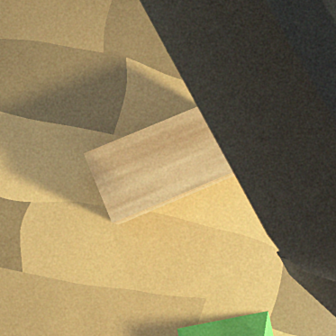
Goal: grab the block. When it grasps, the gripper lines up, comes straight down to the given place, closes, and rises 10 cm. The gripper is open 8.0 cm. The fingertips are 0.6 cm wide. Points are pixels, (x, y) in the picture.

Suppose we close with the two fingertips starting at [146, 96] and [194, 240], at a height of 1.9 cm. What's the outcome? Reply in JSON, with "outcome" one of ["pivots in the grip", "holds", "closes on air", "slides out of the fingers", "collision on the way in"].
{"outcome": "holds"}
